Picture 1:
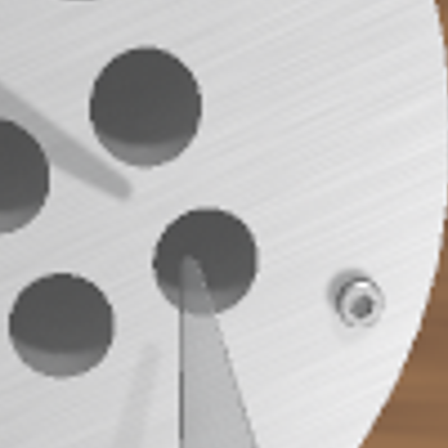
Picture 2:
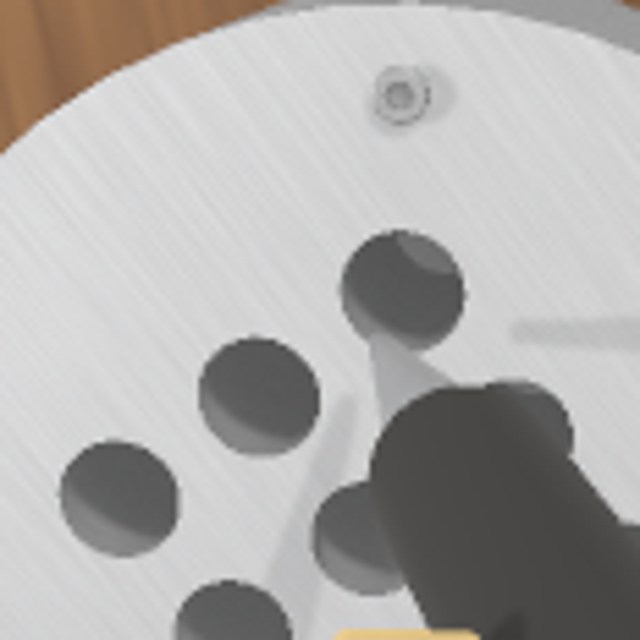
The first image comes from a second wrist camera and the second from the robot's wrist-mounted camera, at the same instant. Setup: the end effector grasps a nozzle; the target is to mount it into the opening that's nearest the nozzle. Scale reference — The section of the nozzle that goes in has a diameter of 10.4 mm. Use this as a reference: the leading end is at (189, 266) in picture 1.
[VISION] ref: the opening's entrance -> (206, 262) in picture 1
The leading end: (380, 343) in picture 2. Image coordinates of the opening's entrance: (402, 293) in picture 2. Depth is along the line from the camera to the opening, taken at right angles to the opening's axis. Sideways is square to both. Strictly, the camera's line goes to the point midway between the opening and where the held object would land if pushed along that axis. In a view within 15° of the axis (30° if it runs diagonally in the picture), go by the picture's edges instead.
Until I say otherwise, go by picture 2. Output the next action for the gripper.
Swing the nozzle's rear end 14 degrees to the left, pivoting on its leading end. Shift the nozzle 1.4 mm to the right and 3.3 mm toward the top of the picture. Then guide it straight in.
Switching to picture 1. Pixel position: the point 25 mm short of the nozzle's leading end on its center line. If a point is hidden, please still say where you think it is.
(213, 424)
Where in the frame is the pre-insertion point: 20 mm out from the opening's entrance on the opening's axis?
(241, 339)
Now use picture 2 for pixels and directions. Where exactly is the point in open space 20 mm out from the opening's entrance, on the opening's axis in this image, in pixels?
(378, 334)
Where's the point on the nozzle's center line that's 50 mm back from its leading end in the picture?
(472, 491)
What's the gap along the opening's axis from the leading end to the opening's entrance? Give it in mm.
6.6 mm
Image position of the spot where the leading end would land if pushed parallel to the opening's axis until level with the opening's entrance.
(388, 329)
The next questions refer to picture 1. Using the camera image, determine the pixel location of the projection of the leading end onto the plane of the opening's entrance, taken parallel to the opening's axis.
(178, 242)
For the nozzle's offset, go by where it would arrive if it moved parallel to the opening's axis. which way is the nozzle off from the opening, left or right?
left
